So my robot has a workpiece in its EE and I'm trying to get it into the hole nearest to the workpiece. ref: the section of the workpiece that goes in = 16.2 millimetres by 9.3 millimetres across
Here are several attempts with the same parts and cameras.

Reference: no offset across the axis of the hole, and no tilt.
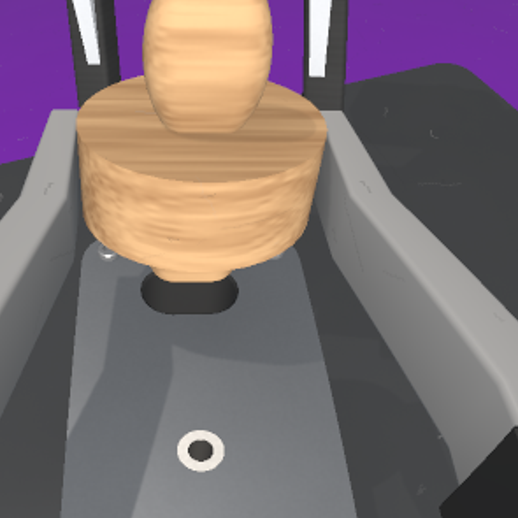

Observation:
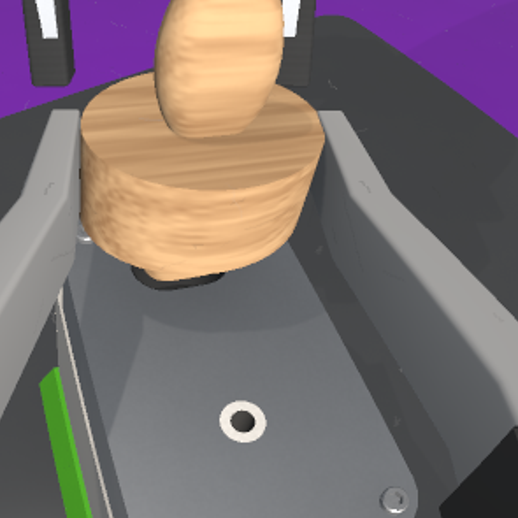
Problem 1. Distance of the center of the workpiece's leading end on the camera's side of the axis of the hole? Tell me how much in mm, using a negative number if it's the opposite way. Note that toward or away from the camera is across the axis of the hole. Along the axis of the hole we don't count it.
1
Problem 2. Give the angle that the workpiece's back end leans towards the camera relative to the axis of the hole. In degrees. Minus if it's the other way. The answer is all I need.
0
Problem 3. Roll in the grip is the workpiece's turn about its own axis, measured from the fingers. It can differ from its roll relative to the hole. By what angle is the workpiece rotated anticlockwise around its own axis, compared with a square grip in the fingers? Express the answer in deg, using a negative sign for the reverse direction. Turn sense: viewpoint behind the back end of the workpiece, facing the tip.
15
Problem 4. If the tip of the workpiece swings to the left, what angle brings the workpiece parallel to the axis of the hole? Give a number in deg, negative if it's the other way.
0

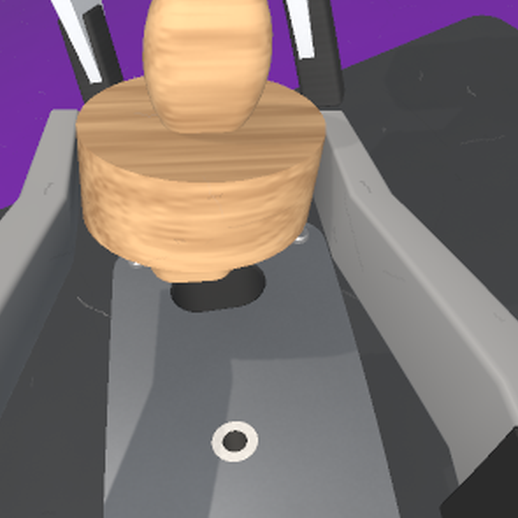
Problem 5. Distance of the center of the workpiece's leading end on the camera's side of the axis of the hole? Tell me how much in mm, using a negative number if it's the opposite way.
2
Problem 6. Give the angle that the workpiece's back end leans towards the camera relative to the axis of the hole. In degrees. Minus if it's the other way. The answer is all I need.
1
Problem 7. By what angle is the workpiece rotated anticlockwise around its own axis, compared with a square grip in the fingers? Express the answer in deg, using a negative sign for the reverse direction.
4
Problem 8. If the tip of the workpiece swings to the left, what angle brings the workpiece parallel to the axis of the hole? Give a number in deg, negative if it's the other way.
-11

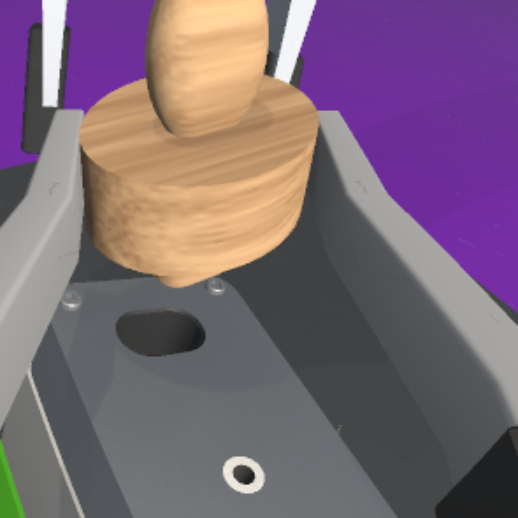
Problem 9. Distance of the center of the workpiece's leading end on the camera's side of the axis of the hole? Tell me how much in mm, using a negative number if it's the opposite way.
-3
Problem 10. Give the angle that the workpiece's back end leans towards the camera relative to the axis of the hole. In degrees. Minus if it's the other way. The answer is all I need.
12
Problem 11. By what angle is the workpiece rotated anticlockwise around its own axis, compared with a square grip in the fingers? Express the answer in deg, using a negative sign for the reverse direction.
25
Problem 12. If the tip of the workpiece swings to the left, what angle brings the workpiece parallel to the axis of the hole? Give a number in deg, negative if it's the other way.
12

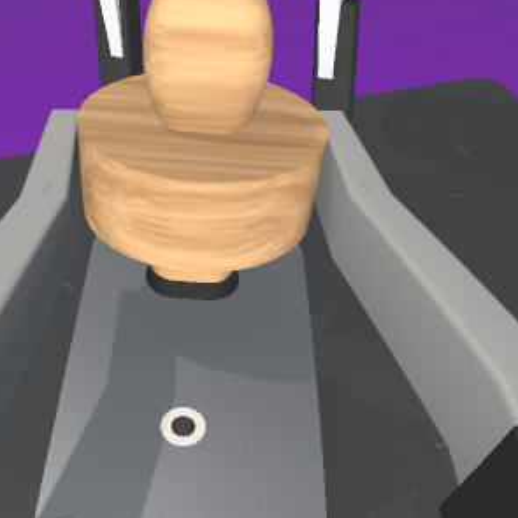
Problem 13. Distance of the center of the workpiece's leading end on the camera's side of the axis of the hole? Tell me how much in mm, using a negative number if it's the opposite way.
6
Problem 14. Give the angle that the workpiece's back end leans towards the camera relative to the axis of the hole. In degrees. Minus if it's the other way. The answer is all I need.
0
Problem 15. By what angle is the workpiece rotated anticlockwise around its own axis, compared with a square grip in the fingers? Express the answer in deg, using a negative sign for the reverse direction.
-6
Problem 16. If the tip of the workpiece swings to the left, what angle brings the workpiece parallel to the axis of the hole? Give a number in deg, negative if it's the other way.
0

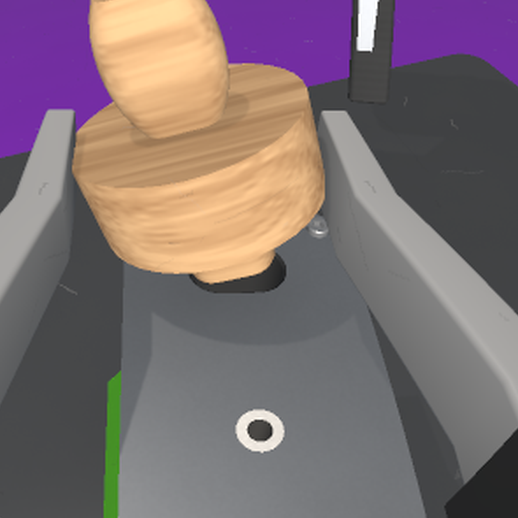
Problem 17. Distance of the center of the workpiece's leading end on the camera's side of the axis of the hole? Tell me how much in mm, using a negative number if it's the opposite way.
2
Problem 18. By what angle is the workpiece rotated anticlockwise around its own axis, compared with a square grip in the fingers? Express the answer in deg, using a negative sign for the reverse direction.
-3
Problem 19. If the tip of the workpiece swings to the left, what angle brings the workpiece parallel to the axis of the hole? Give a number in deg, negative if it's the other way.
19

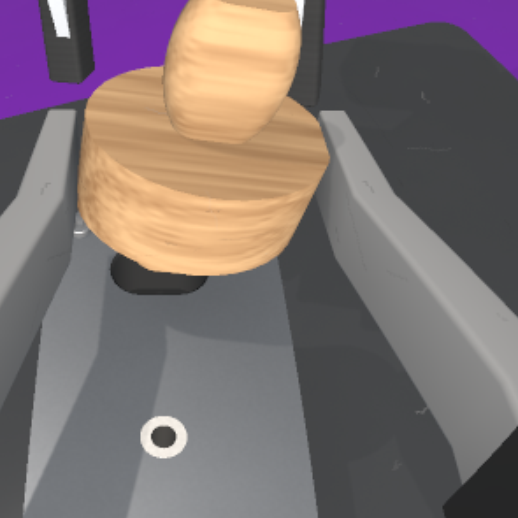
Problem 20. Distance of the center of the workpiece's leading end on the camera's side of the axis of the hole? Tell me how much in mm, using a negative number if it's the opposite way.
-1
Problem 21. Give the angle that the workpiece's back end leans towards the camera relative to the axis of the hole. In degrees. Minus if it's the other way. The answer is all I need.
1
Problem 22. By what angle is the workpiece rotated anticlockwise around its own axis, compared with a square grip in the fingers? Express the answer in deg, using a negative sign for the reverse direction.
0
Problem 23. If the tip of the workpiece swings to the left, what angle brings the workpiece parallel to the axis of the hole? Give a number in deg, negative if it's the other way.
-9

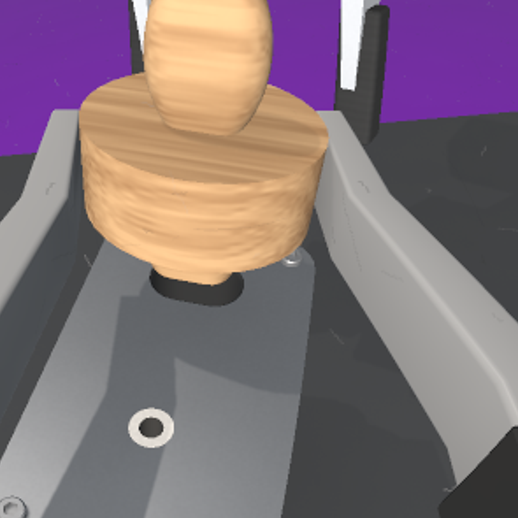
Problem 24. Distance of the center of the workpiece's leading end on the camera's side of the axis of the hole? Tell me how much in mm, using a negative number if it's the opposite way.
4
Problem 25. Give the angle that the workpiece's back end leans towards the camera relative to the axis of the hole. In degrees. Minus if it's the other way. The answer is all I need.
0
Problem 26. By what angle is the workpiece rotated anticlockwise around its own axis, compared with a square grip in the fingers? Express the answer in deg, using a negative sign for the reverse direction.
-15
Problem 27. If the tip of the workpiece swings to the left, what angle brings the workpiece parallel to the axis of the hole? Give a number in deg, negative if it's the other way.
-1
